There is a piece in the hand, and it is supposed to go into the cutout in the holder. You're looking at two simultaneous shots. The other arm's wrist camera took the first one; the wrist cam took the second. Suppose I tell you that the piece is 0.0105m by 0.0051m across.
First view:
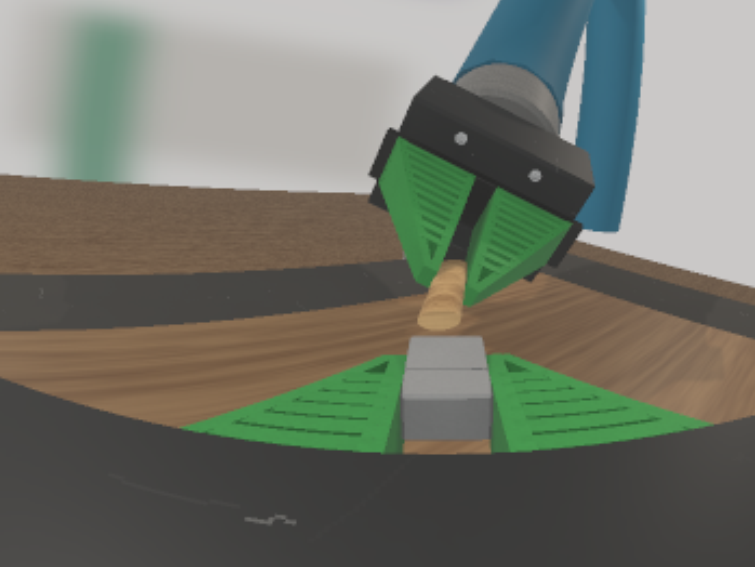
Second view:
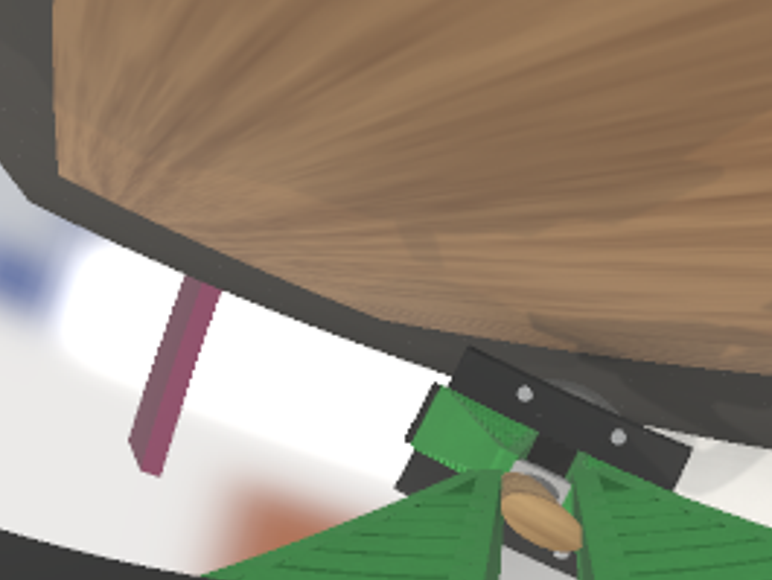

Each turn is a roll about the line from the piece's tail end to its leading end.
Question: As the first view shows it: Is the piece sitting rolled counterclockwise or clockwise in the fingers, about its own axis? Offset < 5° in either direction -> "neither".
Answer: counterclockwise
